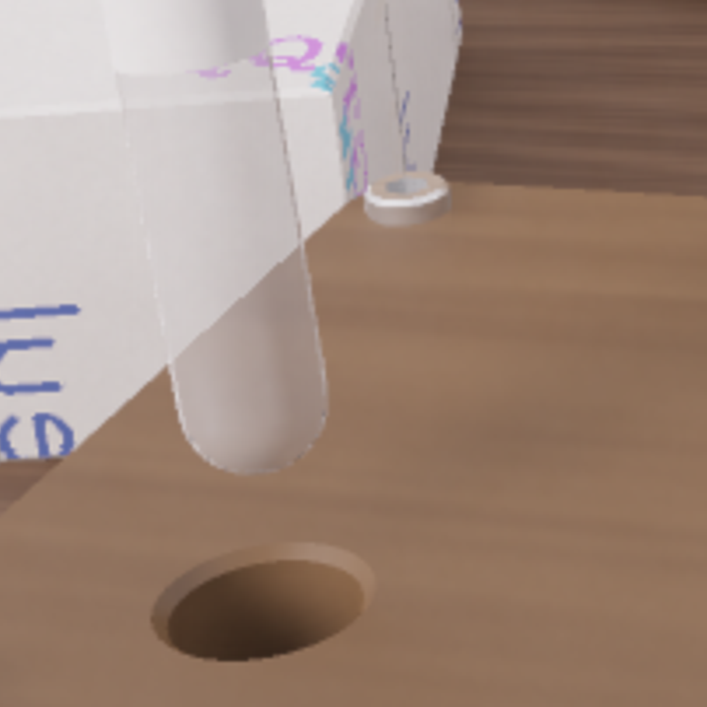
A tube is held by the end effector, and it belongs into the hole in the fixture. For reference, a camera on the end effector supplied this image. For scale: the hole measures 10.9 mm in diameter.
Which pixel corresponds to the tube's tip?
(265, 467)
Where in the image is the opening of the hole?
(264, 599)
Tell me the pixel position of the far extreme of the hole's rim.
(257, 552)
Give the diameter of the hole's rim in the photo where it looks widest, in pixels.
200
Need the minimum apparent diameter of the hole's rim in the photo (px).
98
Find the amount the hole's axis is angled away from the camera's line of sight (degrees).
59.7
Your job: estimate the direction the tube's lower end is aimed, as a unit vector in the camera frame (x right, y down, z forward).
[0.10, 0.95, 0.28]
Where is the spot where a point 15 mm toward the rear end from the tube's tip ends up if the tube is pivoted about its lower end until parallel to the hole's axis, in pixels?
(228, 226)
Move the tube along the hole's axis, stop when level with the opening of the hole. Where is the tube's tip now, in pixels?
(278, 554)
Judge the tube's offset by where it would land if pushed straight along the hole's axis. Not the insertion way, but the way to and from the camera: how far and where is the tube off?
4.7 mm too far from the camera
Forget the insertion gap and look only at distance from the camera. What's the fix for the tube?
Move it toward the camera.
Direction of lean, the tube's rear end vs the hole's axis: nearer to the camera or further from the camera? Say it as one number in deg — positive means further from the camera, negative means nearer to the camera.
6.2
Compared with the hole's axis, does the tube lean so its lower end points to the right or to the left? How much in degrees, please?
1.2° right
